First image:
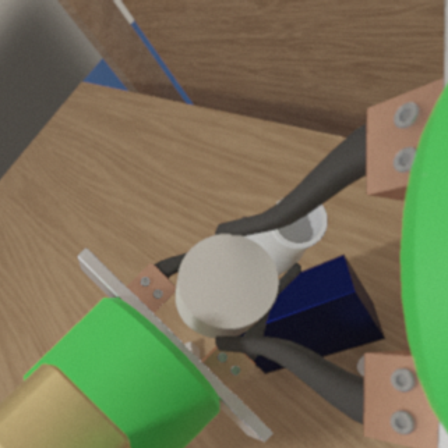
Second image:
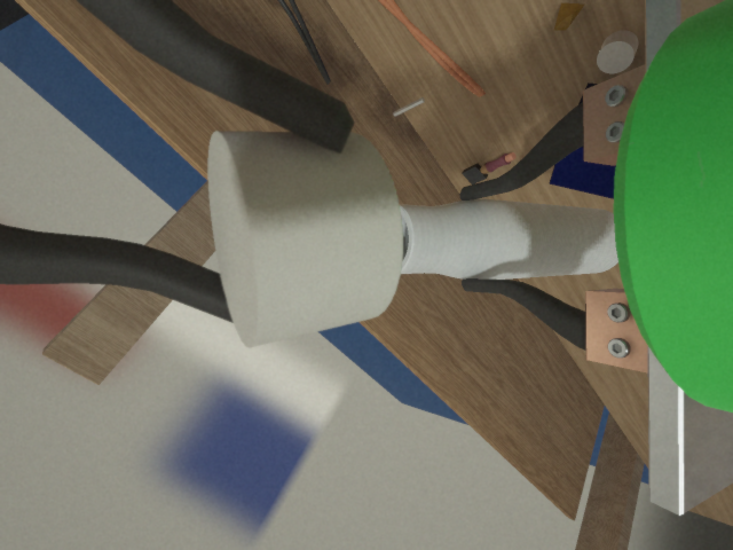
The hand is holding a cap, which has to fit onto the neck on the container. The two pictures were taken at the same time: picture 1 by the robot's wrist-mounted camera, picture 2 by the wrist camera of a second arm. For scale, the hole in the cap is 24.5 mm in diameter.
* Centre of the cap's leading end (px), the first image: (219, 296)
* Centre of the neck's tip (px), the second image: (391, 239)
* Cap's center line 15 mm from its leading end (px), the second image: (251, 240)
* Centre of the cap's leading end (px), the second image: (353, 228)
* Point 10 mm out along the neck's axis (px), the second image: (364, 239)
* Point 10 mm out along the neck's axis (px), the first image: (307, 213)
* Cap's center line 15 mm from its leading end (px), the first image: (226, 283)
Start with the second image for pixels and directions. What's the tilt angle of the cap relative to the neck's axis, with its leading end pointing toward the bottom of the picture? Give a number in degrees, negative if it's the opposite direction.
-7
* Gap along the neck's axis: 44 mm
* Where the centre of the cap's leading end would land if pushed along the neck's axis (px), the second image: (539, 233)
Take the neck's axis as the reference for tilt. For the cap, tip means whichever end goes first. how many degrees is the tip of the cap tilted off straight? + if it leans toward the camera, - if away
+3°
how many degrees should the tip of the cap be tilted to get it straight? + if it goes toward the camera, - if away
-3°
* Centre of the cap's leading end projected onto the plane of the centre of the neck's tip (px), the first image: (200, 309)
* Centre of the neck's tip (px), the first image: (299, 220)
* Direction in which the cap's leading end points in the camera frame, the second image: [0.87, -0.16, 0.46]
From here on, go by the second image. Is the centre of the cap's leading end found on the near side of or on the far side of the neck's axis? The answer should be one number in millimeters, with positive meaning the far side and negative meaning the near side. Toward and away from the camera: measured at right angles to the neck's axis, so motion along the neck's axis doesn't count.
-53
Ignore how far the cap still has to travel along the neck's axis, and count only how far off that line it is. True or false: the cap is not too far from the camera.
True
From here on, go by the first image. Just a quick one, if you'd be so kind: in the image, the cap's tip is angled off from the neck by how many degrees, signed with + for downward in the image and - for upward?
+7°
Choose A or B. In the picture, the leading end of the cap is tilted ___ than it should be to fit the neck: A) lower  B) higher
A
